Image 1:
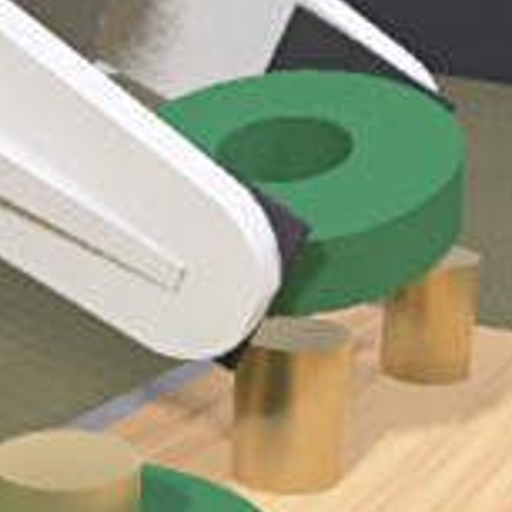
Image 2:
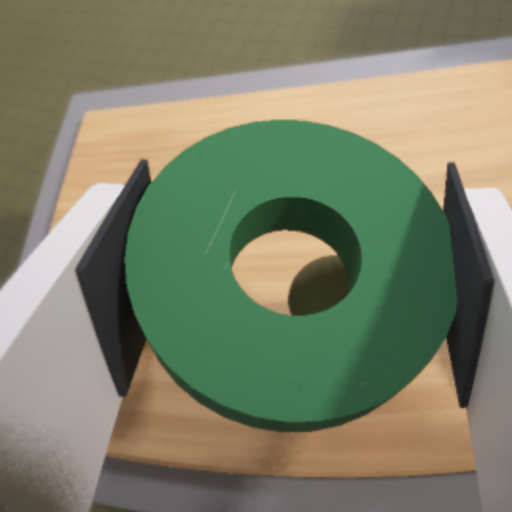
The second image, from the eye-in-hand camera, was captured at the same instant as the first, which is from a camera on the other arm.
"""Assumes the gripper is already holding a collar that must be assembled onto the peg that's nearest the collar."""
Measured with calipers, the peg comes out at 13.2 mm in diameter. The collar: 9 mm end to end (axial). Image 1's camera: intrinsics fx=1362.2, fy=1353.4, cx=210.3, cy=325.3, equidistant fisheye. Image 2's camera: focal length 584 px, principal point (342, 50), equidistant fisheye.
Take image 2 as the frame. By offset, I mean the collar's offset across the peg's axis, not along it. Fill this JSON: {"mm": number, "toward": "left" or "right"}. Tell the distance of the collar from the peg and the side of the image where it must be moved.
{"mm": 2.7, "toward": "right"}
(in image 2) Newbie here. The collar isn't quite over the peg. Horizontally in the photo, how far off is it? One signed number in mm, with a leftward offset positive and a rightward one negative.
+2.7 mm
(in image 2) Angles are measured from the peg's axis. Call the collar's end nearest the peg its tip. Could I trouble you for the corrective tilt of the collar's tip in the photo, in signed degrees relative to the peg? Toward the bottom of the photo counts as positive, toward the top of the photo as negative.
-2°
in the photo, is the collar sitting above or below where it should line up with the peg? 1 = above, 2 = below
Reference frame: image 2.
2
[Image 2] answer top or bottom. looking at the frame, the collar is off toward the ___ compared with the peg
bottom
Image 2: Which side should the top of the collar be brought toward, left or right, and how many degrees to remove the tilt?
Left, 20°
